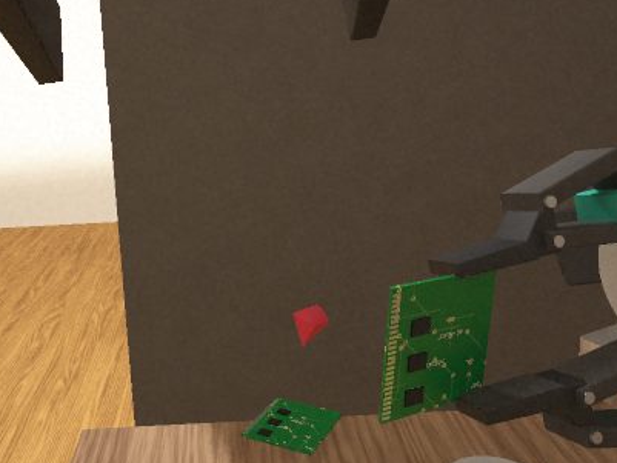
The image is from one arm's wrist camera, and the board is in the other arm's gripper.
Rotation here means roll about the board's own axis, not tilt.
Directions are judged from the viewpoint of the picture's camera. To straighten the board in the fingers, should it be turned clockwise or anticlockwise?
Anticlockwise

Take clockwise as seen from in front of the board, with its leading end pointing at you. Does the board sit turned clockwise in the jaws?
Yes

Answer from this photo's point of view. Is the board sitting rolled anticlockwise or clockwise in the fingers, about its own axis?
Clockwise
